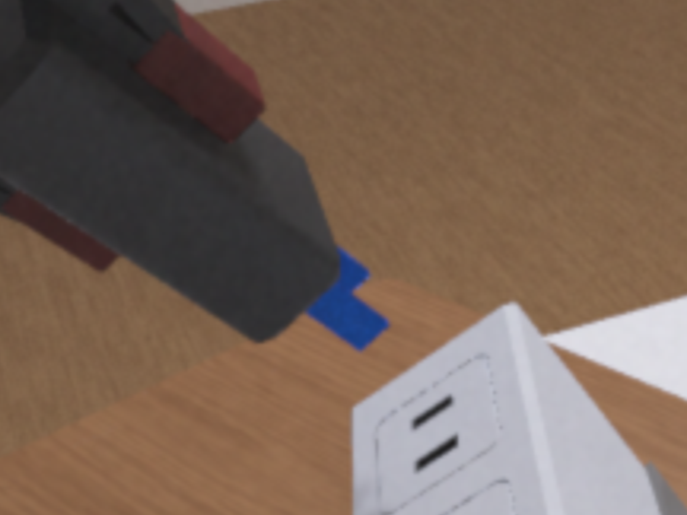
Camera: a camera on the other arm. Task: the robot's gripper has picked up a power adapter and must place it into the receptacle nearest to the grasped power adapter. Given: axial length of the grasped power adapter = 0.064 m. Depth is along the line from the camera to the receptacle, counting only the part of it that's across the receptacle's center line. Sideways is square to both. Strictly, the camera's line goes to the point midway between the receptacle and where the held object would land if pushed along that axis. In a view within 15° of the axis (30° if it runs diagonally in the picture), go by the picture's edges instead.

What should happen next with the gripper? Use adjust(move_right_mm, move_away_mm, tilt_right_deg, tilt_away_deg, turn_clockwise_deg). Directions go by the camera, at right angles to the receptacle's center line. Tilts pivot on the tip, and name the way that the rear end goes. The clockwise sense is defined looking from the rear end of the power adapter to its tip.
adjust(-4.7, -5.7, 11, 14, 1)
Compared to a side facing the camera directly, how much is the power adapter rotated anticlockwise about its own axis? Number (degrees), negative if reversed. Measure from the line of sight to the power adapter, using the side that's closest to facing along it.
-21
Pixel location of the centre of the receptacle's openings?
(434, 432)
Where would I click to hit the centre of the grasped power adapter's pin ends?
(366, 311)
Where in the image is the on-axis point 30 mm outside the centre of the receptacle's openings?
(306, 292)
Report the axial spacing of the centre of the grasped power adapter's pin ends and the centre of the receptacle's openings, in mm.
20
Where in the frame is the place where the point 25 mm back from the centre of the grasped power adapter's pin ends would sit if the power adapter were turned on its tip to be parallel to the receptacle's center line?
(251, 180)
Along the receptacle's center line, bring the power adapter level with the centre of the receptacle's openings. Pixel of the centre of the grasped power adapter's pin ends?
(445, 401)
